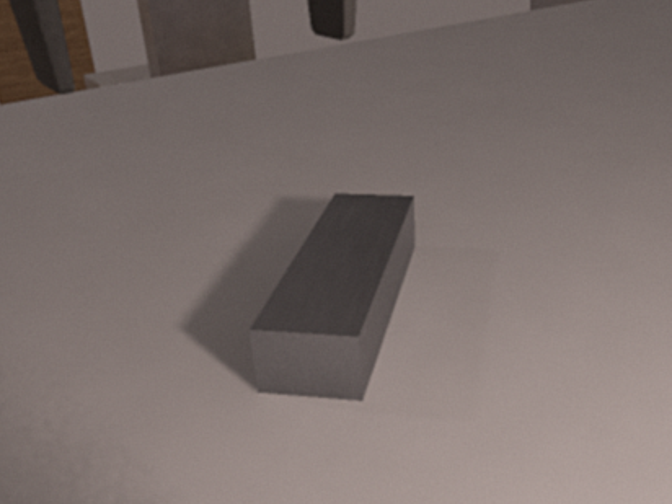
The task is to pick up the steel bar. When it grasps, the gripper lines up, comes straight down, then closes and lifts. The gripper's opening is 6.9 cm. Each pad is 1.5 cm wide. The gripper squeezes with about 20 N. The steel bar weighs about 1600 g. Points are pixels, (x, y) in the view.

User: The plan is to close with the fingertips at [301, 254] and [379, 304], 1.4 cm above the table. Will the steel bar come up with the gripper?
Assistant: No
